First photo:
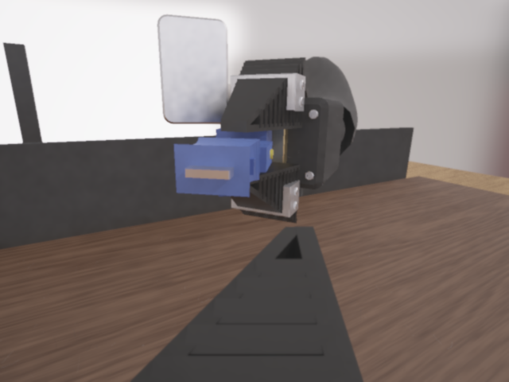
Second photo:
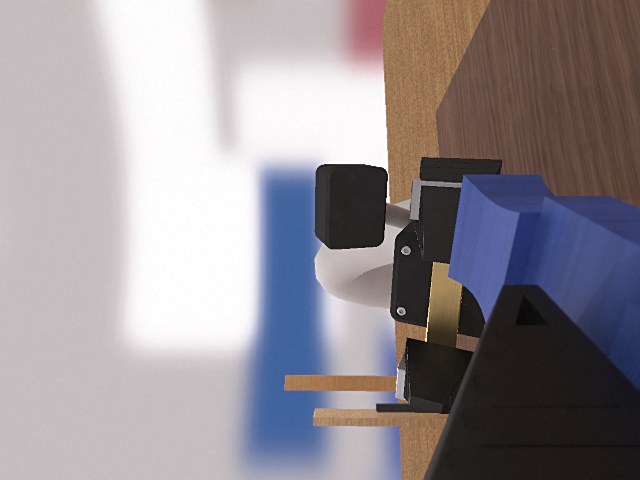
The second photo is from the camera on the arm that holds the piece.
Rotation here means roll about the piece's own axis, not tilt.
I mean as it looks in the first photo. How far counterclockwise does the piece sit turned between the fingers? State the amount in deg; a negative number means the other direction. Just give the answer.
0
